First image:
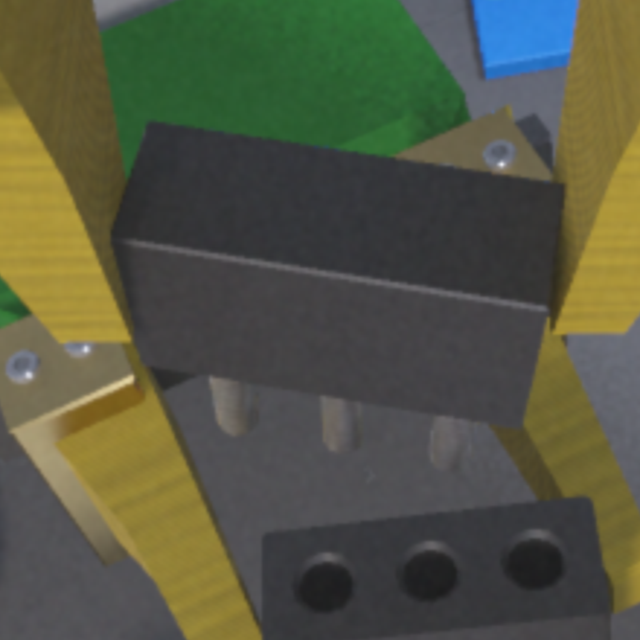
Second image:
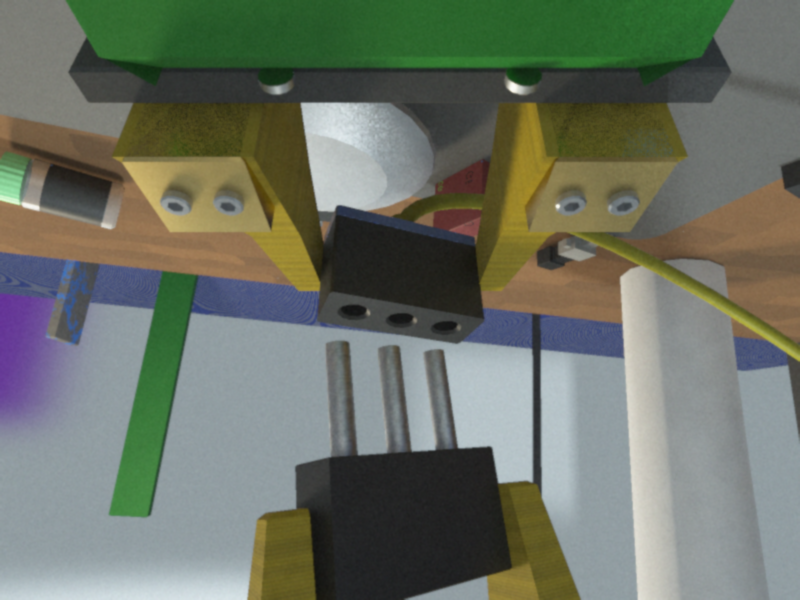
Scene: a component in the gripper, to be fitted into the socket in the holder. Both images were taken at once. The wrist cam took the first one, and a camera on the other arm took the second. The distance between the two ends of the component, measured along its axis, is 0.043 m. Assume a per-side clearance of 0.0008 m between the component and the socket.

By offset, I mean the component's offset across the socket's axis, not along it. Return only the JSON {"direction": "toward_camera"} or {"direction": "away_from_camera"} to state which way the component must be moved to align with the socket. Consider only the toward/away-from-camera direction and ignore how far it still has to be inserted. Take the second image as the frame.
{"direction": "away_from_camera"}
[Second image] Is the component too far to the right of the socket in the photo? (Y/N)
N
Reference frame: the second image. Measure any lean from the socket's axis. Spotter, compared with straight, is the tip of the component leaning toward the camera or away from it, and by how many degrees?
Toward the camera, 9.6°
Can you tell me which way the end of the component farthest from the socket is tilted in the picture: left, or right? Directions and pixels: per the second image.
Right
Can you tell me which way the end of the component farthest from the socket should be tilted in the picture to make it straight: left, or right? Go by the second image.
Left
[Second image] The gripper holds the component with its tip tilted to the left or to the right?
The tip is tilted to the left.
